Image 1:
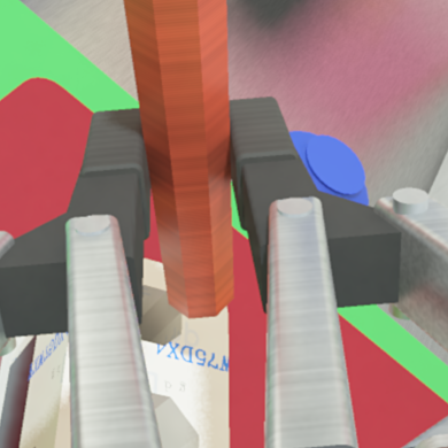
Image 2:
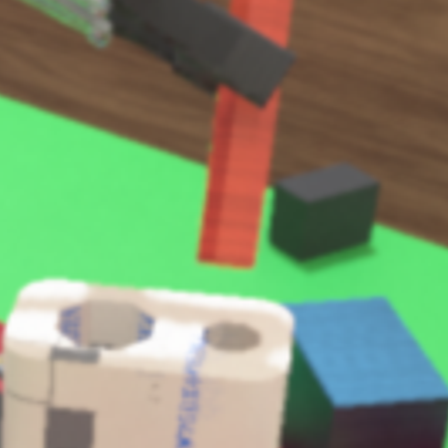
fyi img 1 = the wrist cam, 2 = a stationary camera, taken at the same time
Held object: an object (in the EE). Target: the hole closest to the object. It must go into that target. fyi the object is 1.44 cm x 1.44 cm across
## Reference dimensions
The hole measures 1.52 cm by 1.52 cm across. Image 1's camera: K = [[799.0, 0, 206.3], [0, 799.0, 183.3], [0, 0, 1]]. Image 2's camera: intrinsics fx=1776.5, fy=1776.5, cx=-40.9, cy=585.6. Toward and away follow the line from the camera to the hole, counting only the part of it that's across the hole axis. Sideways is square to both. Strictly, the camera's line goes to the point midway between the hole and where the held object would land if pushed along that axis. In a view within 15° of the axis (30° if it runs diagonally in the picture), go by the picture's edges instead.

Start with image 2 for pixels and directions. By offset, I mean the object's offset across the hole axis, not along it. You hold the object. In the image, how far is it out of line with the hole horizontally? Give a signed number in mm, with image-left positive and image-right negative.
+3.5 mm

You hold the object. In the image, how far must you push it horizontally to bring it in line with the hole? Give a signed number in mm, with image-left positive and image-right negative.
-3.5 mm
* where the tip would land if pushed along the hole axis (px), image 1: (160, 329)
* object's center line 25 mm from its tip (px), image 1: (194, 224)

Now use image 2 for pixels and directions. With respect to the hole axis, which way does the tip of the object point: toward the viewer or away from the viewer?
toward
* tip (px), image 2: (224, 266)
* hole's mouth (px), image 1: (154, 314)
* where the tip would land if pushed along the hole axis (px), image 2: (217, 338)
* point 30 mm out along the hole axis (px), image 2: (242, 230)

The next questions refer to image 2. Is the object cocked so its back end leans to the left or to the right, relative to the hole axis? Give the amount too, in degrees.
1.8 deg right

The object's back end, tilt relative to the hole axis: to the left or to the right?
right
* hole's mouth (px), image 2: (231, 336)
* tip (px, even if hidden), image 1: (200, 290)
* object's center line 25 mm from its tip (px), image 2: (238, 164)
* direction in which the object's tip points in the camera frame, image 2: [-0.12, 0.98, 0.14]
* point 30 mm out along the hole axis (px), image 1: (213, 255)

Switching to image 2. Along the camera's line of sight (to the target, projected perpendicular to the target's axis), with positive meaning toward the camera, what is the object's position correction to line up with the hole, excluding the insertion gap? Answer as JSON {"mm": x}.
{"mm": -1.7}

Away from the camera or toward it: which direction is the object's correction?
Away from the camera.

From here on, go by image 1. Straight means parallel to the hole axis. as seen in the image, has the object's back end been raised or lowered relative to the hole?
it's been raised.

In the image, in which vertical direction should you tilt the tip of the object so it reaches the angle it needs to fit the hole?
Up
